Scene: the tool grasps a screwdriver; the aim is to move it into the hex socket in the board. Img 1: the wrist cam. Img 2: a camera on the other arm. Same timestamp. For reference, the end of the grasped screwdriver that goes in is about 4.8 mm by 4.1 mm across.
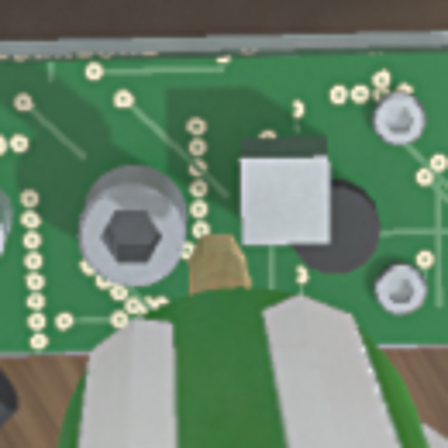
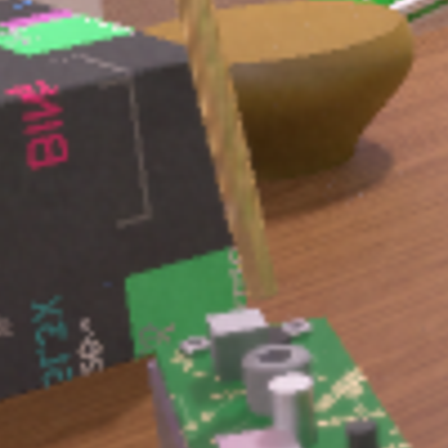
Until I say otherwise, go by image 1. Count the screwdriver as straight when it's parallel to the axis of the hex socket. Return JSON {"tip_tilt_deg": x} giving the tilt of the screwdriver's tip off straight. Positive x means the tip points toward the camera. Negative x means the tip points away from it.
{"tip_tilt_deg": -6}

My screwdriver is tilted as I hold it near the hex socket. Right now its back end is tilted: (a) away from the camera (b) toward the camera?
b

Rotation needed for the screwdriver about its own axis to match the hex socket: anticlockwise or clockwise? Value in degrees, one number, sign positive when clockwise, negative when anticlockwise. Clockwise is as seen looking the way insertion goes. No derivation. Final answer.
-1

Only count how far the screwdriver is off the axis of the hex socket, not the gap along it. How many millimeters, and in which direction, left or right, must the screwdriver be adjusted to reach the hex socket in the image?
7.4 mm, left

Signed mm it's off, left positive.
-7.4 mm

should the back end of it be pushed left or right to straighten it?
left
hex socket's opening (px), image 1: [131, 236]
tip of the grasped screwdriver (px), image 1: [216, 257]
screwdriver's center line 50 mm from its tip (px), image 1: [231, 387]
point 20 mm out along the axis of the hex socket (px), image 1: [118, 305]
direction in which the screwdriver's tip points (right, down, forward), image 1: [-0.05, -0.29, 0.96]
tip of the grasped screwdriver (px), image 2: [263, 295]
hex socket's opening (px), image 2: [276, 356]
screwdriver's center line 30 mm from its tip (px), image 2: [213, 85]
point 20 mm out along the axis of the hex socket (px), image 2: [260, 215]
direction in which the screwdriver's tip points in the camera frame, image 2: [0.22, 0.92, 0.32]
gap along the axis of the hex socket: 6.1 mm
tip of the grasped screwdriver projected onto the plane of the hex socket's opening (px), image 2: [267, 336]
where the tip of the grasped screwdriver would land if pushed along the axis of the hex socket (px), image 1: [218, 237]

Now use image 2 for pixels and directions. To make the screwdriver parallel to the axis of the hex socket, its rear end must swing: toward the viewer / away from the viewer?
toward

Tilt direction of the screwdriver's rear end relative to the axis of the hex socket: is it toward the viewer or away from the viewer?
away

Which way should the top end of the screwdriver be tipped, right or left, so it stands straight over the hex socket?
It should be tipped right.

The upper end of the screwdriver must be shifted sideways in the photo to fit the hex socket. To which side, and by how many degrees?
Right, 6°
